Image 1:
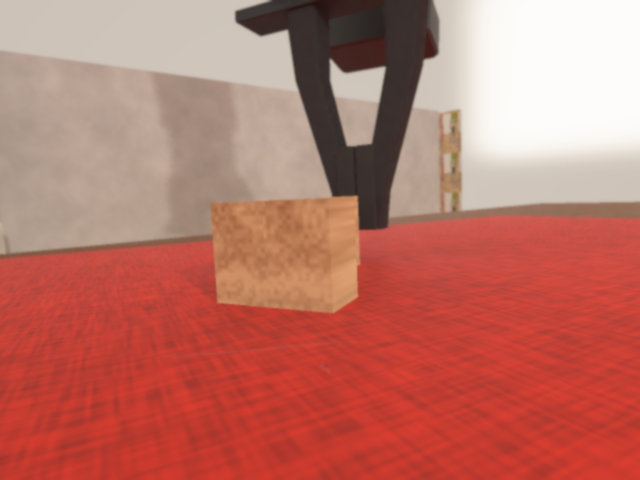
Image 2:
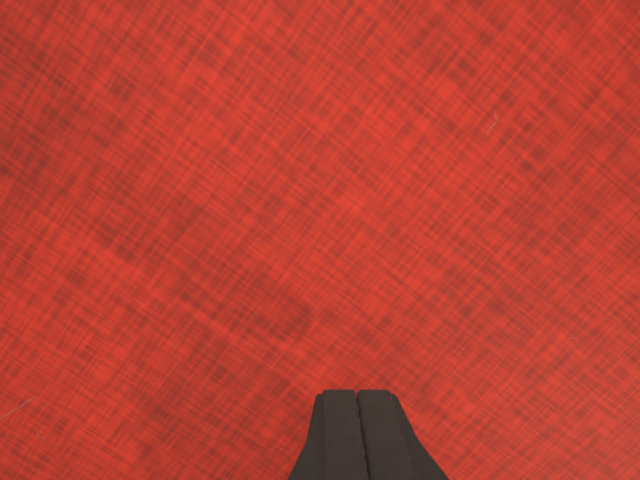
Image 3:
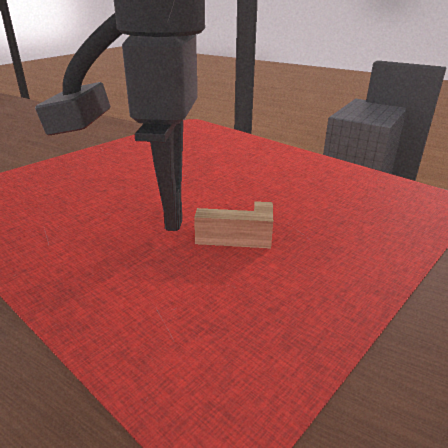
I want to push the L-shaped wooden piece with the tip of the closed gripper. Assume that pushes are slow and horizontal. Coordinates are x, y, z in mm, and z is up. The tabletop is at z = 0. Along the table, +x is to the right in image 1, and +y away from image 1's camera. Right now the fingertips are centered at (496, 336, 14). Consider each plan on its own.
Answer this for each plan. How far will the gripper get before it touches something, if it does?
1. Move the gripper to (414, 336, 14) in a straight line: All the way
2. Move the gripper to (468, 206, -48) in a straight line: About 18 mm
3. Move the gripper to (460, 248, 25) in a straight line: About 16 mm
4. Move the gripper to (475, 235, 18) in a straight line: About 16 mm
